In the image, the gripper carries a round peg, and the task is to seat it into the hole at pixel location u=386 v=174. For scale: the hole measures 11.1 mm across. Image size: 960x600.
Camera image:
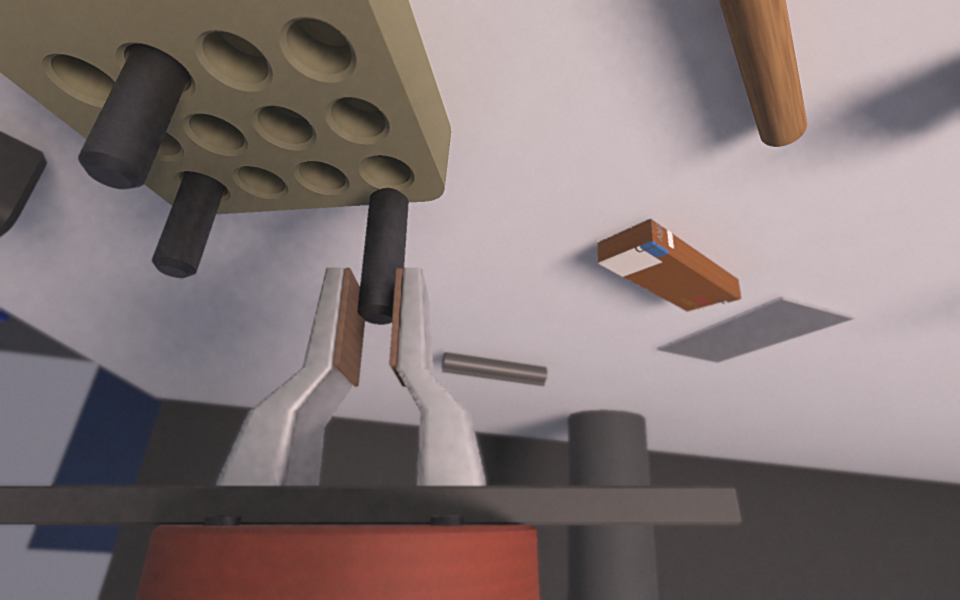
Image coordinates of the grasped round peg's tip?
[389, 195]

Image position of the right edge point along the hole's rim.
[410, 179]

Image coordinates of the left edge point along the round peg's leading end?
[376, 193]

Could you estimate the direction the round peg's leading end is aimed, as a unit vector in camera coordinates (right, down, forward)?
[0.00, -0.92, 0.40]

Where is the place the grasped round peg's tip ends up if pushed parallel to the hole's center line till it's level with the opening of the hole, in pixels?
[390, 190]

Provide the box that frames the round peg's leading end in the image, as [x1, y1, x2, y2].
[376, 187, 402, 203]

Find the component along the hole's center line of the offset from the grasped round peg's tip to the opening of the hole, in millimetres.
1.6 mm

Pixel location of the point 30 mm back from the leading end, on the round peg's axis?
[379, 308]

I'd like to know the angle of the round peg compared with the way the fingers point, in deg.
0°

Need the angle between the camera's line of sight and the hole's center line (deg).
53°

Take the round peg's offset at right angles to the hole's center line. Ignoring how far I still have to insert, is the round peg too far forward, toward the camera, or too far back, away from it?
It's too far back.
